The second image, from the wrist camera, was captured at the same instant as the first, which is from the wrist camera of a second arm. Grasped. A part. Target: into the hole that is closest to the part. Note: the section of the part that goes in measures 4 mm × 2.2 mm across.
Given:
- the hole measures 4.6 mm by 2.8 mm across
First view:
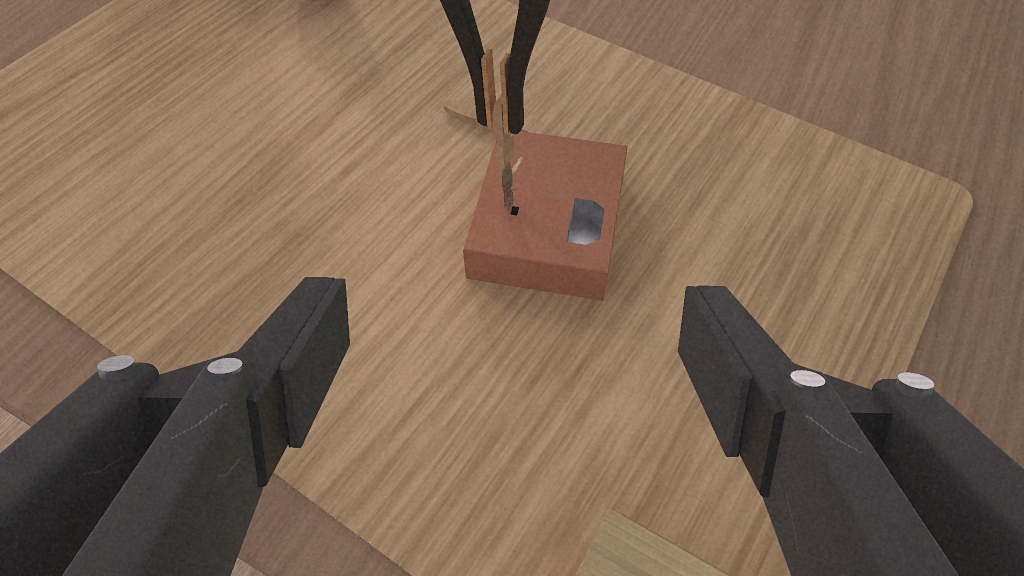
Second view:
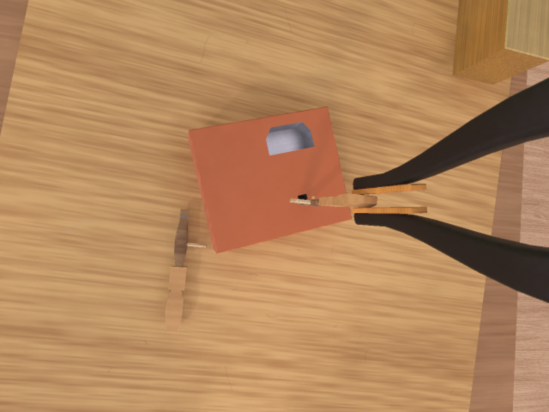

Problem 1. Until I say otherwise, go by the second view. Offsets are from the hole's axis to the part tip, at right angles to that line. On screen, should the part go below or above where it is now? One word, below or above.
above
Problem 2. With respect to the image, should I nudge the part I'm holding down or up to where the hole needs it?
up
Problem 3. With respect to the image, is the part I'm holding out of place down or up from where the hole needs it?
down
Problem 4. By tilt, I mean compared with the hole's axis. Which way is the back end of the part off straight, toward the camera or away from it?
Away from the camera, by 3.2°.
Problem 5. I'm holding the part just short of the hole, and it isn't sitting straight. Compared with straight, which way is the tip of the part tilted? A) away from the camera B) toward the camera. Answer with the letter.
B
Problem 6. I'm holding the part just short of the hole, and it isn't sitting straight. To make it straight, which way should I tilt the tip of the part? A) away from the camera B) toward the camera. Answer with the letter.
A
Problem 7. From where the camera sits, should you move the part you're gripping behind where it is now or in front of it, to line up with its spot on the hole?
Behind
